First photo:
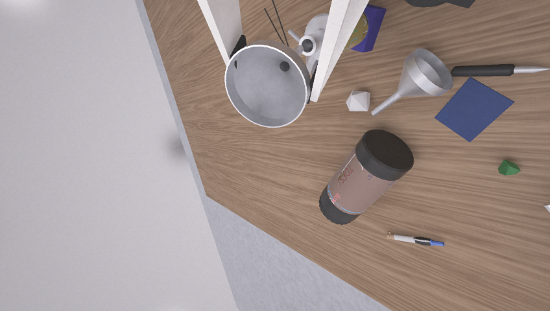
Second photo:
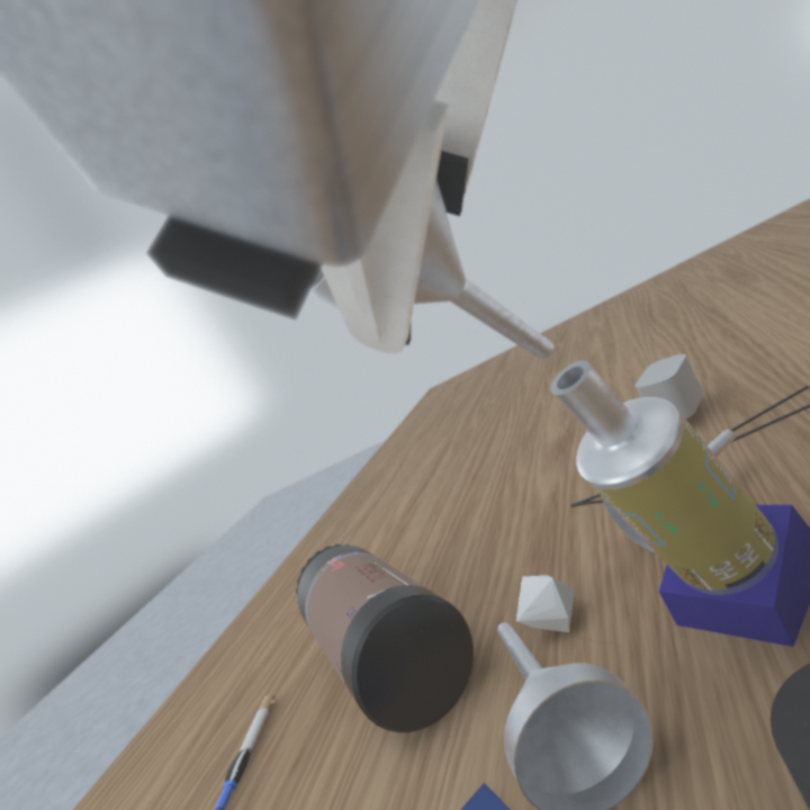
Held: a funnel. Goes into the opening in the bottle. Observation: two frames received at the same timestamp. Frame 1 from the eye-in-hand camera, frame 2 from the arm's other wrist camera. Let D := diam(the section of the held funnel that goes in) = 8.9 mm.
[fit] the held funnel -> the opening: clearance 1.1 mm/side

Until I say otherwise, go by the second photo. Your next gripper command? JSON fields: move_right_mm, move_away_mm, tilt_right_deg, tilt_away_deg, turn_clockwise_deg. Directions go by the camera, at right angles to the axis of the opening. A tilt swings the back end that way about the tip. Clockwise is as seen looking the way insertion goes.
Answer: {"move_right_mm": 0.1, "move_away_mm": -0.1, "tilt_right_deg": 11, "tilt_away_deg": 9, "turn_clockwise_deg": 0}
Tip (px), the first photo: [299, 49]
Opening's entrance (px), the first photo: [307, 45]
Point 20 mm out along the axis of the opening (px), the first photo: [295, 50]
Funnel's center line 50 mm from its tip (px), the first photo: [280, 71]
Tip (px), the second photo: [545, 351]
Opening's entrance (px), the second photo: [570, 377]
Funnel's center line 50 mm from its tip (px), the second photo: [434, 273]
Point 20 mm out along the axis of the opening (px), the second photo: [535, 339]
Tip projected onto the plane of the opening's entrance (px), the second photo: [569, 377]
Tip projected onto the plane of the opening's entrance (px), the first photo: [307, 46]
